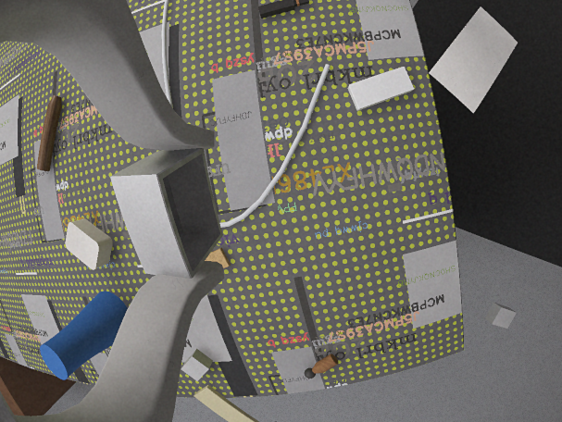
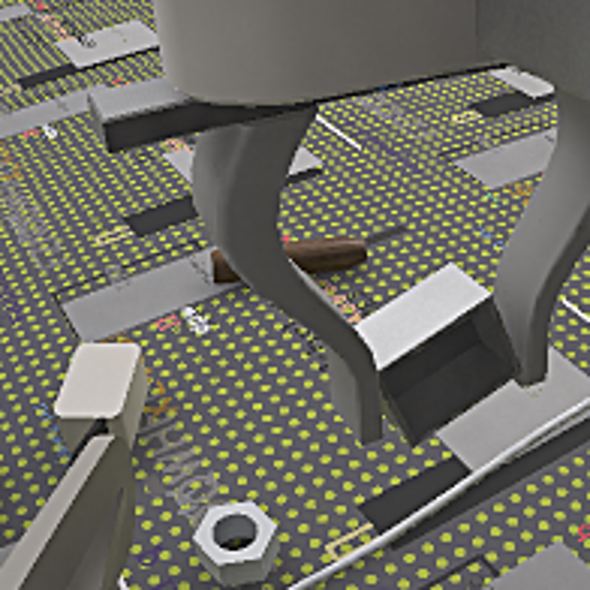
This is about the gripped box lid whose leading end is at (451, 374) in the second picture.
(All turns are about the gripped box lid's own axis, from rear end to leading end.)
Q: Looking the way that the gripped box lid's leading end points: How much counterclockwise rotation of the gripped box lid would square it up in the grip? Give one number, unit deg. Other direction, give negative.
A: 19
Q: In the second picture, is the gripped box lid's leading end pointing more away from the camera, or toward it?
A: Toward
